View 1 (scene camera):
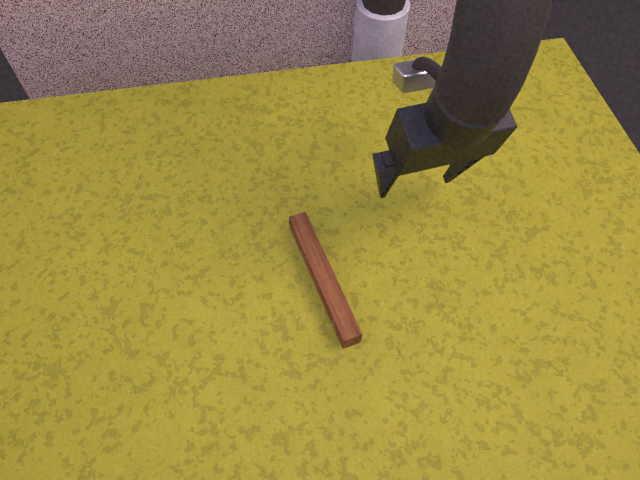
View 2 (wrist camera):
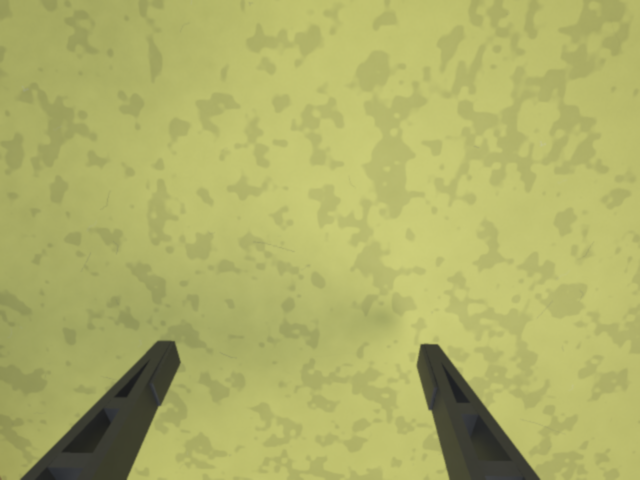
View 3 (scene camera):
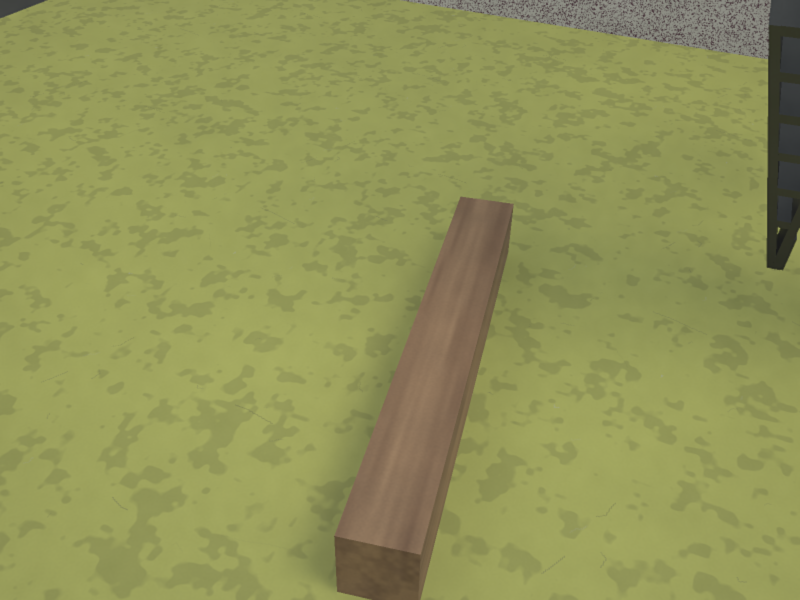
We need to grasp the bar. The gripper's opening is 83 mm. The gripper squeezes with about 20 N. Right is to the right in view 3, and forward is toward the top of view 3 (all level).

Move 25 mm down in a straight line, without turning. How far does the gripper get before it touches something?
About 17 mm
